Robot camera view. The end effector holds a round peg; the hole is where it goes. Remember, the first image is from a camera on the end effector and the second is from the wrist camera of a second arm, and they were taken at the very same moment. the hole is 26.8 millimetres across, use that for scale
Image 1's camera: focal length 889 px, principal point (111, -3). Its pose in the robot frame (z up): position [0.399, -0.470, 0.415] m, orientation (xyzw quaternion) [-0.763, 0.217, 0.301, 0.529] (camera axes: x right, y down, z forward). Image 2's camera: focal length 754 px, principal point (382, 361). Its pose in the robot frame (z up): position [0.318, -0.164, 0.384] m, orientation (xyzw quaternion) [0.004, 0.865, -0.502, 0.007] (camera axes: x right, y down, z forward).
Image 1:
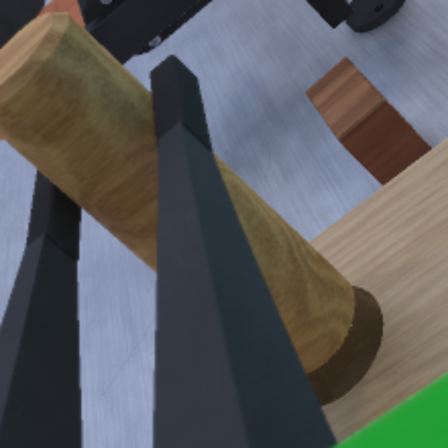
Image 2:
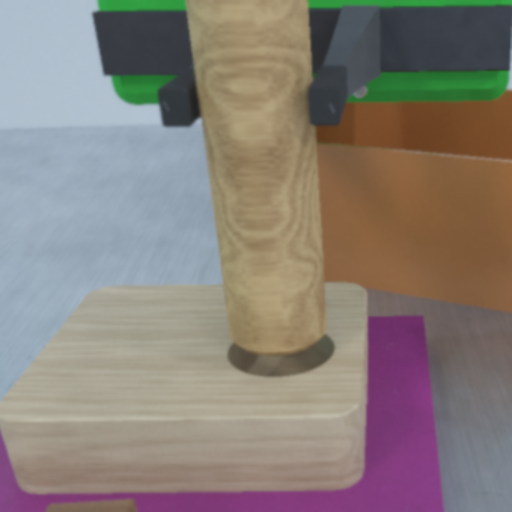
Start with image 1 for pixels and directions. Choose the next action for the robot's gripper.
It's lined up and straight, so slide it straight in.
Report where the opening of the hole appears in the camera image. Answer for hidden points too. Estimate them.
(326, 344)
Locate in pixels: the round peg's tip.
(311, 328)
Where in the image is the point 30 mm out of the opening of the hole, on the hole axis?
(226, 253)
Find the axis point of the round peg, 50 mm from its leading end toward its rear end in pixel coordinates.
(139, 170)
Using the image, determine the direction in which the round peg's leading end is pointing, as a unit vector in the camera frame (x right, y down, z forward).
[0.69, 0.68, 0.26]
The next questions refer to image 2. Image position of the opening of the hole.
(281, 349)
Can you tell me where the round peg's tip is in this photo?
(279, 336)
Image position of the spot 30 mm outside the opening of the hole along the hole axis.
(270, 235)
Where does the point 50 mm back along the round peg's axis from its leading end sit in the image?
(259, 128)
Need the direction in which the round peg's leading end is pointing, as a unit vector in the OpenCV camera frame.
[0.02, 0.87, 0.49]
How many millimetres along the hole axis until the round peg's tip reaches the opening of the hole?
4 mm
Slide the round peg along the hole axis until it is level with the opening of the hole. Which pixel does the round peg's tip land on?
(280, 351)
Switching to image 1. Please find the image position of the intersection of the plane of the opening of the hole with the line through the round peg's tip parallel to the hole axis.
(325, 340)
